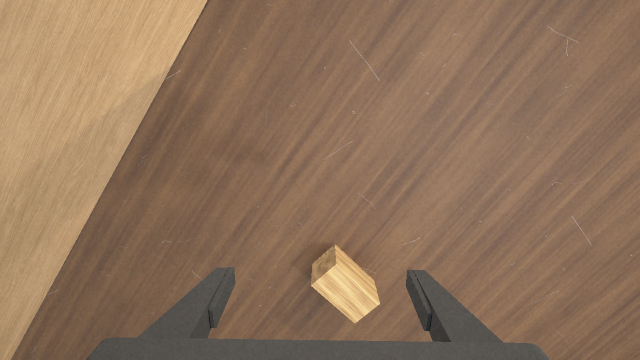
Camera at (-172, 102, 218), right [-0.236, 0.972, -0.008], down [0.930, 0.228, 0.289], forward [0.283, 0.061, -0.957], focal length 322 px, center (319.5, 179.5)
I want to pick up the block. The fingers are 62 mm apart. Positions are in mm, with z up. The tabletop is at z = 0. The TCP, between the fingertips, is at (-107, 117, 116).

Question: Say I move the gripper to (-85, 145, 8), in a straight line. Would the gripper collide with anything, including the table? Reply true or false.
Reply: false

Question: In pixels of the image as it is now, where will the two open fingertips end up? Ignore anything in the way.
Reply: (307, 222) and (395, 223)

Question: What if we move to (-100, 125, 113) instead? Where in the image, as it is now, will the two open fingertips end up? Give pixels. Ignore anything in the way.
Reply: (253, 288) and (416, 291)

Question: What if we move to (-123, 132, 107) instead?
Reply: (287, 233) and (451, 235)

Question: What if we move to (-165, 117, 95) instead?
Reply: (274, 111) and (440, 113)

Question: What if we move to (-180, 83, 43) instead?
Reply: (229, 58) and (351, 59)

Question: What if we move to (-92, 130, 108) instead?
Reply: (265, 301) and (419, 303)

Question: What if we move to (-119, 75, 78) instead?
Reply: (169, 185) and (304, 187)
